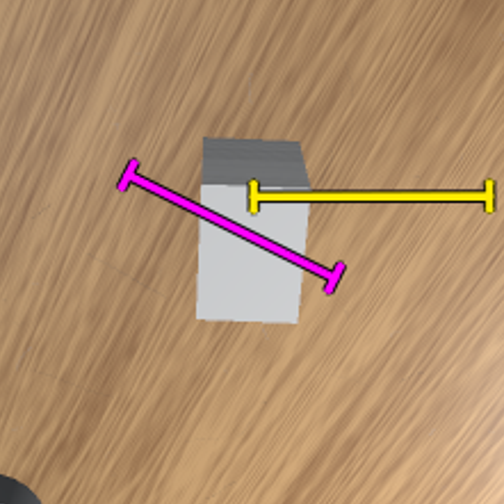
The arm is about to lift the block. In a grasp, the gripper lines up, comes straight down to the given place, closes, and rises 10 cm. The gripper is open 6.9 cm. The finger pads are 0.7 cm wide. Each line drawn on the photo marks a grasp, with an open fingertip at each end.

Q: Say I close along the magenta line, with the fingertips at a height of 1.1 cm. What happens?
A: It's held firmly, and lifts cleanly.
